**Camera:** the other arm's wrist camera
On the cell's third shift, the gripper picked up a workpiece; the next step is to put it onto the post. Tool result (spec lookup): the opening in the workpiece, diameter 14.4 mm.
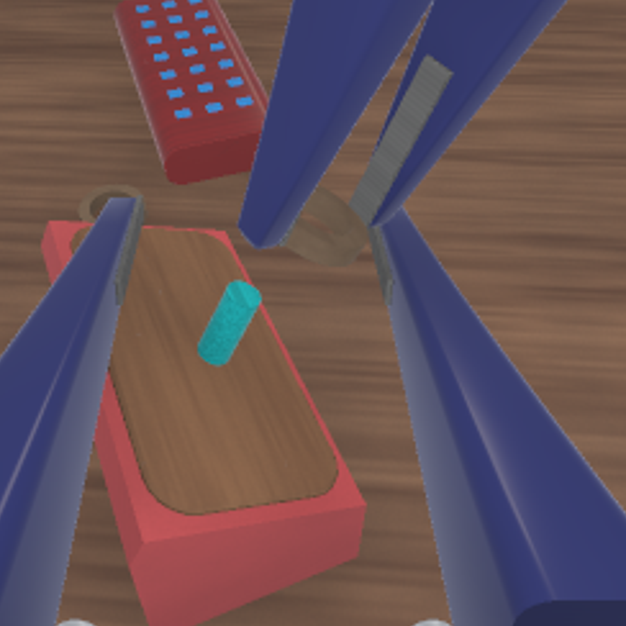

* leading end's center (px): (306, 230)
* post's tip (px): (244, 293)
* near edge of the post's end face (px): (238, 303)
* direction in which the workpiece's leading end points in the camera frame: [-0.46, 0.77, 0.45]
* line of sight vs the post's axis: 53 degrees
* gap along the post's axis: 21.1 mm
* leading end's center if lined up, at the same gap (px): (286, 215)
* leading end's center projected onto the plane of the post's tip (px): (262, 308)
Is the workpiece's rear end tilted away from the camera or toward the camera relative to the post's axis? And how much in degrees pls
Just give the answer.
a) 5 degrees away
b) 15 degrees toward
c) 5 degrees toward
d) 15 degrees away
a
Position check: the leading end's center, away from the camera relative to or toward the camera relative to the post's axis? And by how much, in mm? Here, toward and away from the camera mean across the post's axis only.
toward, 1.2 mm
